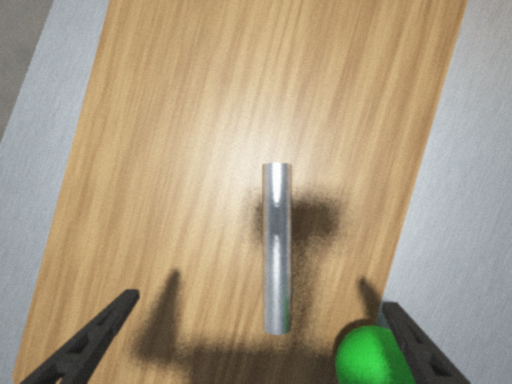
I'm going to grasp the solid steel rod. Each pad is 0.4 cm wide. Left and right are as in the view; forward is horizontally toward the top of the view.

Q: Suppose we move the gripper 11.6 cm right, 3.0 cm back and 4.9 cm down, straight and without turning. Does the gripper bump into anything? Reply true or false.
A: true
